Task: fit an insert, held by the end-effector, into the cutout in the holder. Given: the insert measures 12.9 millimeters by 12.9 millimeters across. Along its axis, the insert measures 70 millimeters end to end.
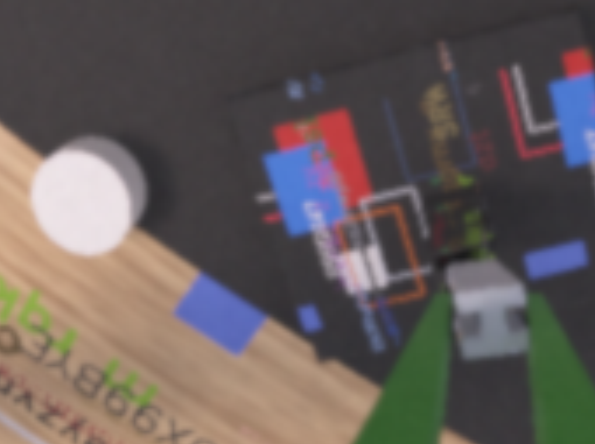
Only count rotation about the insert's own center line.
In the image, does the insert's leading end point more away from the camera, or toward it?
Away
